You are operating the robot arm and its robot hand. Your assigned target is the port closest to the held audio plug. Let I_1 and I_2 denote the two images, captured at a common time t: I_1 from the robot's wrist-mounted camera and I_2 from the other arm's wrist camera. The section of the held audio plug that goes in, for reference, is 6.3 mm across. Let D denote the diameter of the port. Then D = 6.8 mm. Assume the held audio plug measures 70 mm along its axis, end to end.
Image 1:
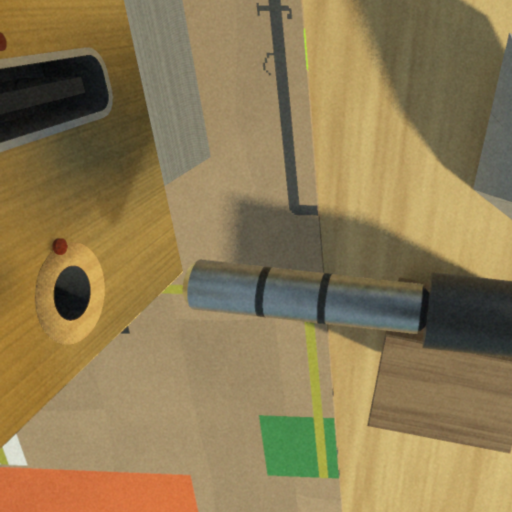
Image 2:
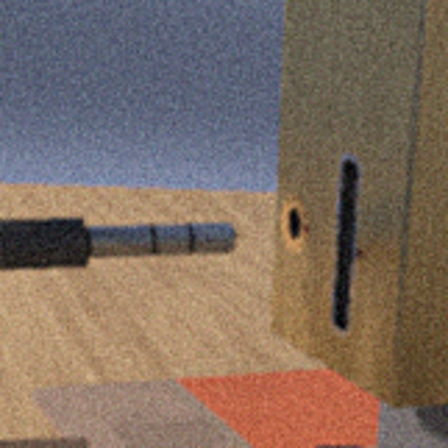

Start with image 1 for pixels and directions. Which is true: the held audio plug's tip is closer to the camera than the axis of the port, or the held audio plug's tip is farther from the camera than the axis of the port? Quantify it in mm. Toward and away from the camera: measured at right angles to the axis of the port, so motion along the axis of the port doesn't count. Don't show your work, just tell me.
farther, 3 mm

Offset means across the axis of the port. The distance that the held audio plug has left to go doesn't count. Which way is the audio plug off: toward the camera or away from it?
Away from the camera, 3 mm.

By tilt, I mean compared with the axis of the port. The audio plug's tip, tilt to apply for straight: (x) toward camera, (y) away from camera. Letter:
y

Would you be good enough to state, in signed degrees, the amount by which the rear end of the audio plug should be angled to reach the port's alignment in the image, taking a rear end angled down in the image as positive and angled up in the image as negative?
-6°

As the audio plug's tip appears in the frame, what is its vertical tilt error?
Tip tilted up

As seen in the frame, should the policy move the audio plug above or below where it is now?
Below

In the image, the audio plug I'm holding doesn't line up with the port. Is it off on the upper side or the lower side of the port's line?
upper

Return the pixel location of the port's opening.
(72, 292)

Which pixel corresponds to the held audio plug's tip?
(189, 283)

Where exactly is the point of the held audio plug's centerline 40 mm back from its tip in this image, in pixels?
(504, 318)

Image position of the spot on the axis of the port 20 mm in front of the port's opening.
(233, 293)

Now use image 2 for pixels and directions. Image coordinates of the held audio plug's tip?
(234, 237)

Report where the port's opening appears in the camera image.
(294, 223)

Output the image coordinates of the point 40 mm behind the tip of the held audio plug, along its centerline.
(31, 244)

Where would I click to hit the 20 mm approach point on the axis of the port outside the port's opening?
(204, 224)

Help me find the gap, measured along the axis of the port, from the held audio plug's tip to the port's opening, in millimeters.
13 mm

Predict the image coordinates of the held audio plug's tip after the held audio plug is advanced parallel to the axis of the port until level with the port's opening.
(293, 237)

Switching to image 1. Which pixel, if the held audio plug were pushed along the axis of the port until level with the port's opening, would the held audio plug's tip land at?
(87, 283)
